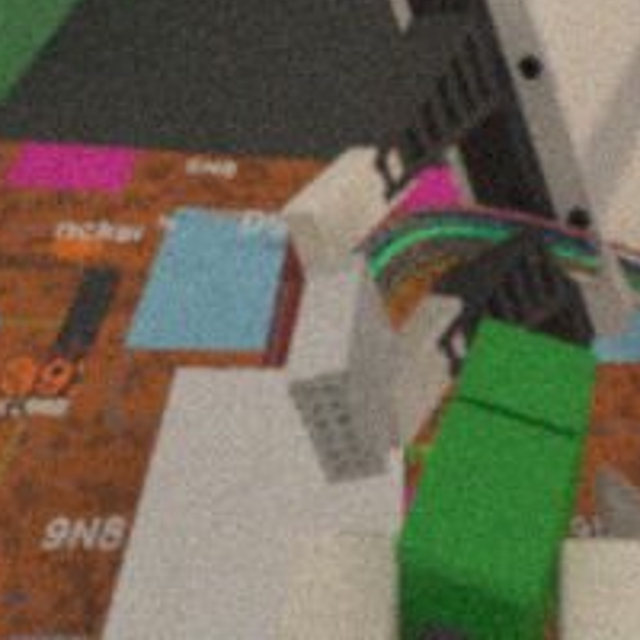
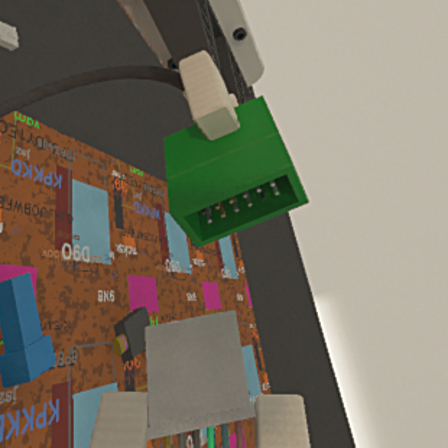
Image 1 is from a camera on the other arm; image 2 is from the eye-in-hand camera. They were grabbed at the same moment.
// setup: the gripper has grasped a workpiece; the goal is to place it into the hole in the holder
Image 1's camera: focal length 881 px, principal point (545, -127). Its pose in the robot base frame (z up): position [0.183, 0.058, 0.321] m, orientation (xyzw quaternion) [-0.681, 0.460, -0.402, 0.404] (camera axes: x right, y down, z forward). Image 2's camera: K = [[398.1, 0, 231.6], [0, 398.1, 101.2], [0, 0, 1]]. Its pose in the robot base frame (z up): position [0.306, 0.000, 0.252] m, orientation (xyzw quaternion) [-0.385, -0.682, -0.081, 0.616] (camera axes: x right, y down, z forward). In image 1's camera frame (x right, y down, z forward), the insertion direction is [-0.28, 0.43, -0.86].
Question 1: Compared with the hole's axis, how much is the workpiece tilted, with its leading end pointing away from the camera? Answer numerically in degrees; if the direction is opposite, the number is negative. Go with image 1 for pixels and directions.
-13
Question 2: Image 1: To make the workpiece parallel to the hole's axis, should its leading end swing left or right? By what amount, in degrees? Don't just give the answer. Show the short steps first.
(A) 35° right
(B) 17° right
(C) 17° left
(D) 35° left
Leading end at (336, 430)
20 mm back along its center line: (355, 312)
If it were straight, that would be at (397, 306)
The difference has a component of 37.7 px left
At about 6.31 px/mm, that's 37.7 / 6.31 = 6.0 mm
Its tail end leans asin(6.0 / 20) = 17° that way, so its leading end points right
Answer: C
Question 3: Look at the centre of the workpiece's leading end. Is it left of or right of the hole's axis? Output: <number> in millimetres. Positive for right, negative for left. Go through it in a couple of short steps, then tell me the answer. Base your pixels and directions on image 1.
Leading end at (336, 430), hole at (534, 403)
Gap along the axis ≈ 2.3 mm
Pushed straight in, it lands at (328, 446)
Its miss has a component of 173.5 px left
Scale that way ≈ 8.02 px/mm
Offset = 173.5 / 8.02 = 21.6 mm
Answer: -21.6
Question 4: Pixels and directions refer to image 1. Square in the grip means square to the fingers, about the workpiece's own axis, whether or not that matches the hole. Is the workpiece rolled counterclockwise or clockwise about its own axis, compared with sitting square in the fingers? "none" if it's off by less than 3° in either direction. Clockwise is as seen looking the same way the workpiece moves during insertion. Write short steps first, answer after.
Across its leading end, its midline runs from (306, 436) to (366, 423)
Square in the fingers, that would run from (307, 438) to (366, 421)
So it's rolled about 4° counterclockwise
Answer: Counterclockwise
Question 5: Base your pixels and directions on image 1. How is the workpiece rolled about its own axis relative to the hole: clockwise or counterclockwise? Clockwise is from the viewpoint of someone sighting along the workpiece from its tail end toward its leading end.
Clockwise
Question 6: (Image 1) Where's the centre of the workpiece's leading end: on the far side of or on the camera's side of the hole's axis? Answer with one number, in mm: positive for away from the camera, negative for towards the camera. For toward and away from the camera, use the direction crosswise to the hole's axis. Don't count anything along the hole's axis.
29.5
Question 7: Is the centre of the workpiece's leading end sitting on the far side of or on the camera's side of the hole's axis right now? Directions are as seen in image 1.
Far side
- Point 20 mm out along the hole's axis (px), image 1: (576, 264)
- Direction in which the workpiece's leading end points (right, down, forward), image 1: [0.08, 0.34, -0.94]
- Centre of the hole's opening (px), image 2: (242, 209)
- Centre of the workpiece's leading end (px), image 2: (192, 319)
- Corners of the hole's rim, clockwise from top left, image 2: (182, 217), (286, 174), (299, 201), (202, 241)
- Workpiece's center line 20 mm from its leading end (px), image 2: (203, 424)
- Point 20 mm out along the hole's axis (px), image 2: (268, 307)
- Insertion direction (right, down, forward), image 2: [-0.18, -0.57, 0.80]
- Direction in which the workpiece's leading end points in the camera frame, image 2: [-0.17, -0.83, 0.54]
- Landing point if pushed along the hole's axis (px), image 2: (191, 309)
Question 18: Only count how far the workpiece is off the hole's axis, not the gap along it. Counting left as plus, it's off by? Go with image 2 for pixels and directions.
14.6 mm
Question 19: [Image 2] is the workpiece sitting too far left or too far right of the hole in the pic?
too far left
